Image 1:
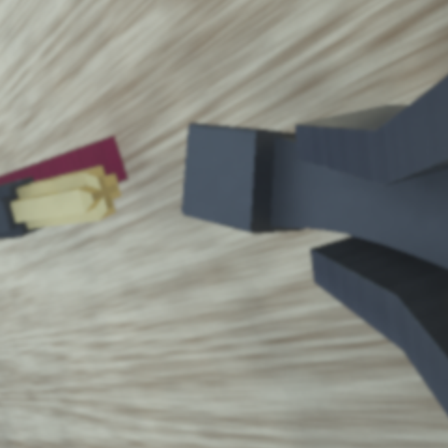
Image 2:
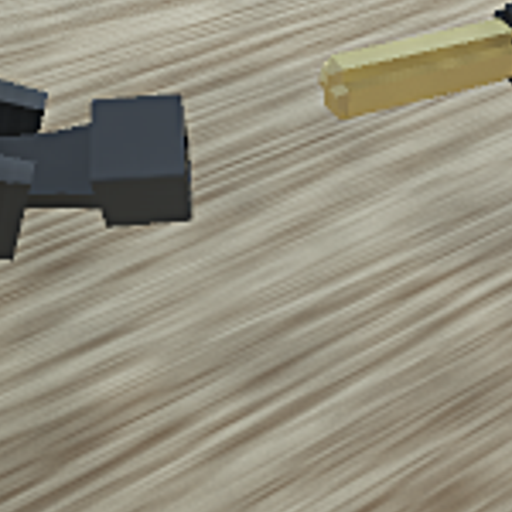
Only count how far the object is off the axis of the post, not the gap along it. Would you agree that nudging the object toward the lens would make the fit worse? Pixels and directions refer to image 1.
No

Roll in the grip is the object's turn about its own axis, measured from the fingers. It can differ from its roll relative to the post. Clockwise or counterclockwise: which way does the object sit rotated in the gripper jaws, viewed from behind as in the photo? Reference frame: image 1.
Clockwise

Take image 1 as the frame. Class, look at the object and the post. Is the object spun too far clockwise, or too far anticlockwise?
clockwise

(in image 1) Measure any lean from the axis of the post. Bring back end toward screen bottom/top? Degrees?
Toward screen top, 15°

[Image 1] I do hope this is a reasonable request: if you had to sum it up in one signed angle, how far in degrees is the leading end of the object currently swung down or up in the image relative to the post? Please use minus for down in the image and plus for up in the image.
+15°

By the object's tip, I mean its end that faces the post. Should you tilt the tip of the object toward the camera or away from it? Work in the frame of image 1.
away

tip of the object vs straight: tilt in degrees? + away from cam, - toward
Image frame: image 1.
-4°

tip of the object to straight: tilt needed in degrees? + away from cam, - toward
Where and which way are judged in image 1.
+4°
